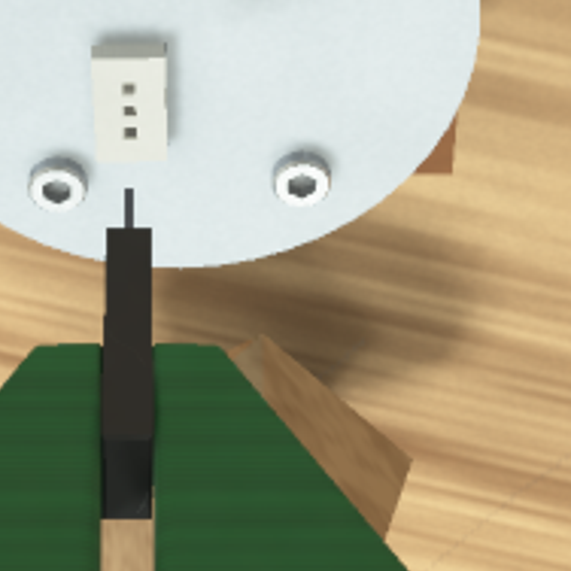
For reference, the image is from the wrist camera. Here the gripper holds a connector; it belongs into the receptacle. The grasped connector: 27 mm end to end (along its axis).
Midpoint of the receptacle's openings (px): (129, 111)
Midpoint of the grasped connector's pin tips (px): (129, 215)
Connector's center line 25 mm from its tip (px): (127, 455)
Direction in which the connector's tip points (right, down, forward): [0.01, -0.52, 0.85]
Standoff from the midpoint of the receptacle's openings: 15.3 mm
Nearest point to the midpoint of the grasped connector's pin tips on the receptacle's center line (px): (129, 223)
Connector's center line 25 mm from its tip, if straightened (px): (127, 452)
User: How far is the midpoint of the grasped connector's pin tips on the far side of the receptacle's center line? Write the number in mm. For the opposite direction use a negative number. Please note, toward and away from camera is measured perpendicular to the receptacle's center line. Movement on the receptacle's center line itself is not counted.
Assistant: -0.9
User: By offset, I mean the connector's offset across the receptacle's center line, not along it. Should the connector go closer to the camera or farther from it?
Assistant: Farther
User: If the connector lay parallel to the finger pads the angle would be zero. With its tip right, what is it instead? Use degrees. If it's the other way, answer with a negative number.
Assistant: 0
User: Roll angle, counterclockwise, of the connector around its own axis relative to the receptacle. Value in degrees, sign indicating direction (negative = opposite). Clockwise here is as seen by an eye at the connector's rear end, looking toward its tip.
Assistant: -2
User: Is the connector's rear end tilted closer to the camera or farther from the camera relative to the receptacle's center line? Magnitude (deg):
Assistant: Farther, 1°
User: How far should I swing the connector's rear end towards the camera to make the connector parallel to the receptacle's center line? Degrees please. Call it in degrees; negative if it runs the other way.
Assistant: +1
